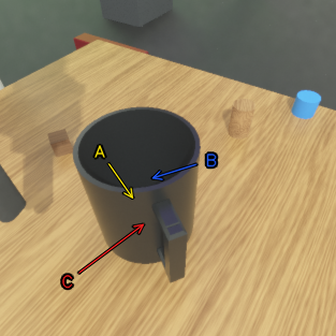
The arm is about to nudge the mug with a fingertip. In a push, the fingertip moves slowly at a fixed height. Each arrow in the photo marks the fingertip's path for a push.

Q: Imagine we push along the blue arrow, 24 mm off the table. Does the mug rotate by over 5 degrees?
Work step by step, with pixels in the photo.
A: The push goes from (196, 164) to (153, 177).
In the photo, it goes mostly left.
The center of mass is at (146, 199). Projected to the push's height, it's at (148, 211).
The push's line passes above the center of mass.
Pushing left, above the center of mass, turns it counterclockwise.
Answer: Yes.
